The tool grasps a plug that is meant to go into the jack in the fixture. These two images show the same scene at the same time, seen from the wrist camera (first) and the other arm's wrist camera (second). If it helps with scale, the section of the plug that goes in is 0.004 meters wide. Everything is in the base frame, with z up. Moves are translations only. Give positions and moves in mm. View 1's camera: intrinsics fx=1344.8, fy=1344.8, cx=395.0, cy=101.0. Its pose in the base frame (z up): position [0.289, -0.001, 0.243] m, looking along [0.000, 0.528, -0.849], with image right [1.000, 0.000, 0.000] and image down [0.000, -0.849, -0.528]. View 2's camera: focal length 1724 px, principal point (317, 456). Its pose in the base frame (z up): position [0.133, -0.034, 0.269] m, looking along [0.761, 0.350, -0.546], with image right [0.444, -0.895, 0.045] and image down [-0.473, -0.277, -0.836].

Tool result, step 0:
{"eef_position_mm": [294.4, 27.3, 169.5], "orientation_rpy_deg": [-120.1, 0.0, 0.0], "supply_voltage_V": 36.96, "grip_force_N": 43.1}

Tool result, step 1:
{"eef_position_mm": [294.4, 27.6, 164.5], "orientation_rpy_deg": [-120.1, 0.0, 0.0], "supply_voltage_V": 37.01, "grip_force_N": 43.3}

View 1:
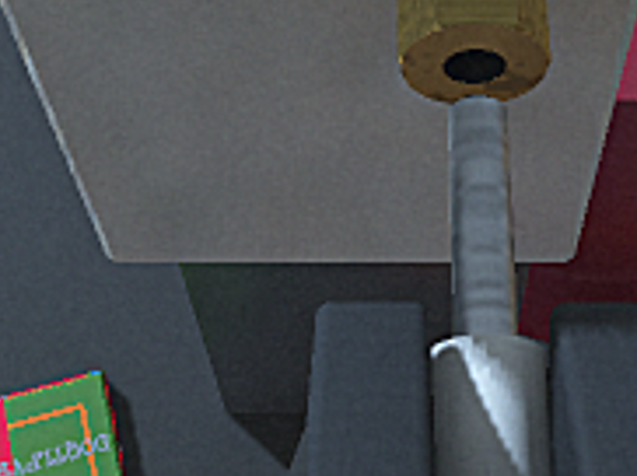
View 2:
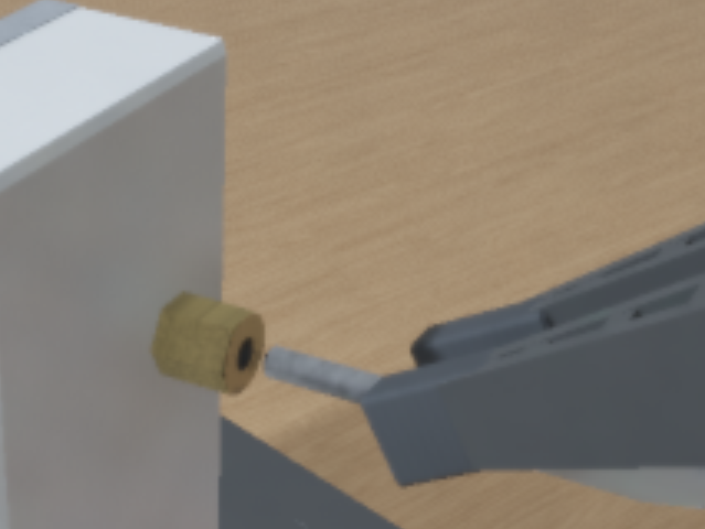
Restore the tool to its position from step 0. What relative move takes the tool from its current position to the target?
[0.0, -0.3, 5.0]
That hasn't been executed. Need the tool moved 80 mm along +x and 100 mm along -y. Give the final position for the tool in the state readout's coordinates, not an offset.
[374.4, -72.4, 164.5]
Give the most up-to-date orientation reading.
[-120.1, 0.0, 0.0]
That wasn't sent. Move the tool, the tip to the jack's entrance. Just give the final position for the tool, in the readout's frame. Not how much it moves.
[294.3, 30.7, 164.5]
